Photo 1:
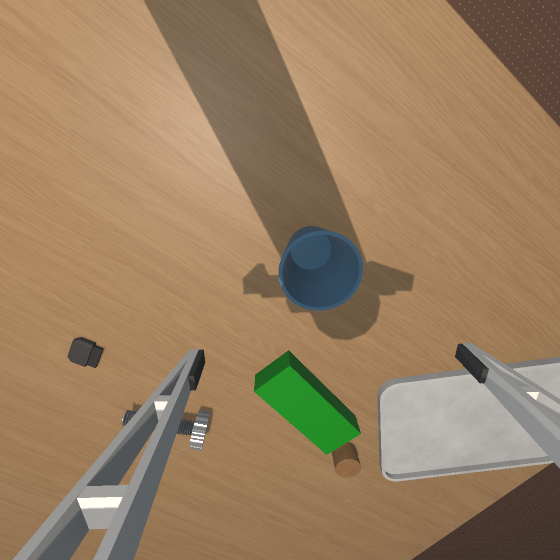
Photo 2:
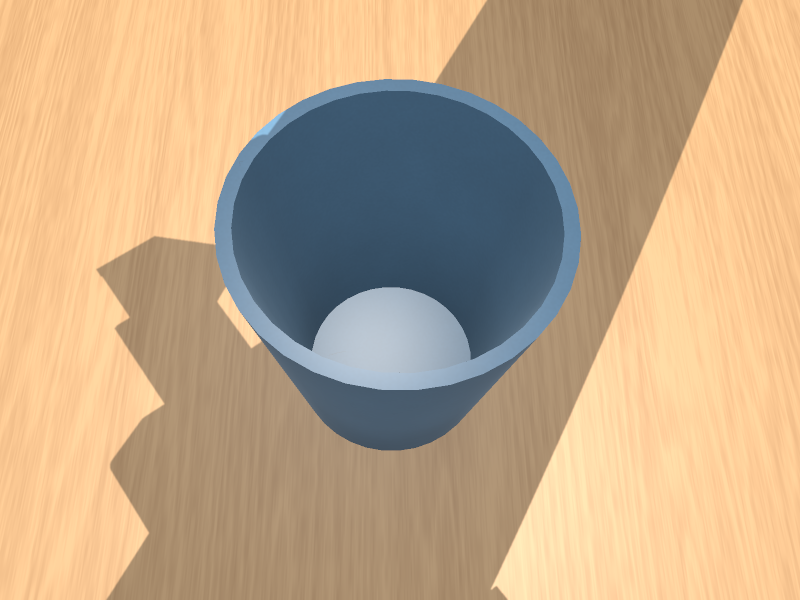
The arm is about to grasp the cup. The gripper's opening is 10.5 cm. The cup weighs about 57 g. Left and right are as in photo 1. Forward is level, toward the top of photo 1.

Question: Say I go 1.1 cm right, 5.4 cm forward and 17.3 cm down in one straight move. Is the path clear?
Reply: Yes.
